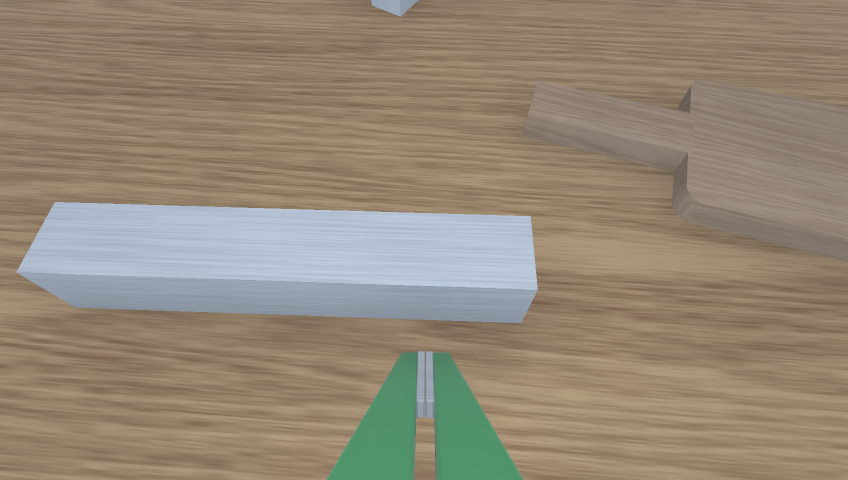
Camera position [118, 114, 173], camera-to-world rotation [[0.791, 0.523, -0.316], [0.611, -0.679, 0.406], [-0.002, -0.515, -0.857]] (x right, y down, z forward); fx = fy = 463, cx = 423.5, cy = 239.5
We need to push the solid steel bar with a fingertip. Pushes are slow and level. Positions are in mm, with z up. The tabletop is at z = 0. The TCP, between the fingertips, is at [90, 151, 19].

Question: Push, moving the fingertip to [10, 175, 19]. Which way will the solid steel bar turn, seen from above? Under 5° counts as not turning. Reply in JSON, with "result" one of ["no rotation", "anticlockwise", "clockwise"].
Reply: {"result": "anticlockwise"}

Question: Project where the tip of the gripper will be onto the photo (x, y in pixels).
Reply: [307, 196]

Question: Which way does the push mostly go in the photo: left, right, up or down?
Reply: up

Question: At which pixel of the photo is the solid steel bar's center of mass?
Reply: [293, 263]

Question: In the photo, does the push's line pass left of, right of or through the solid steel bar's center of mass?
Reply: Right of it
